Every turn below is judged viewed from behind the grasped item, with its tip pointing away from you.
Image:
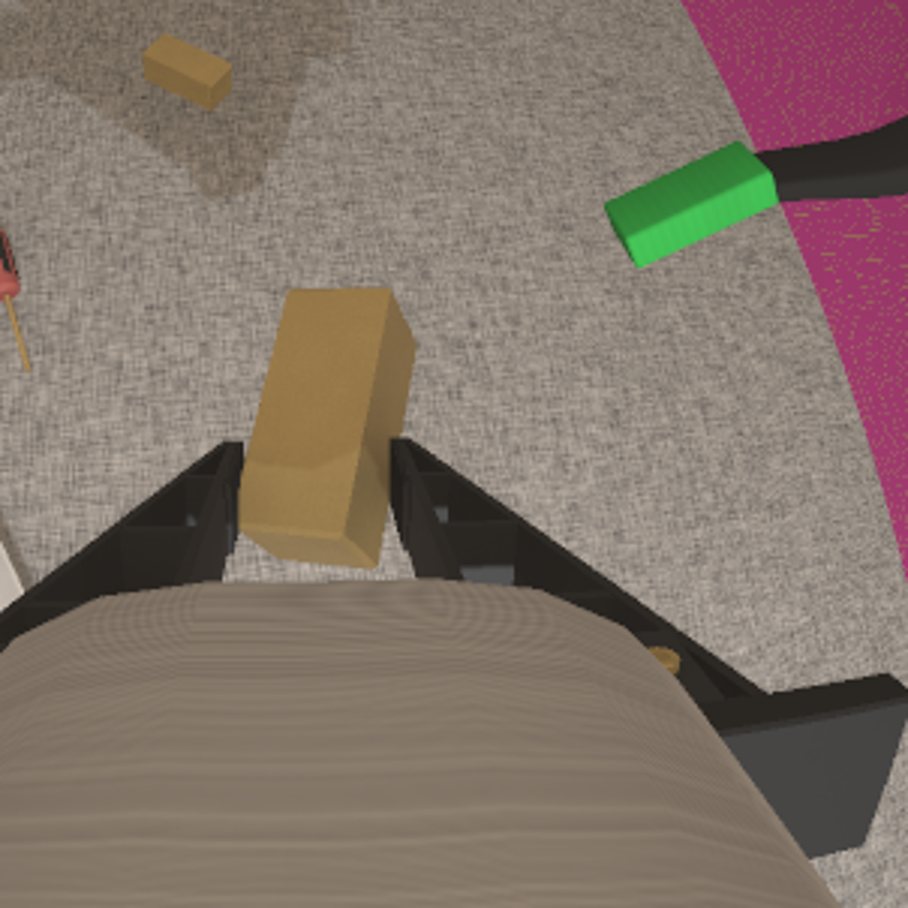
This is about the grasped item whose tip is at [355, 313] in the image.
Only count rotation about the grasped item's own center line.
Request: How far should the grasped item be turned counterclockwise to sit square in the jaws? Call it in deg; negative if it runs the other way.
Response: -19
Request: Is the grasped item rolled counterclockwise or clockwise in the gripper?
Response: counterclockwise
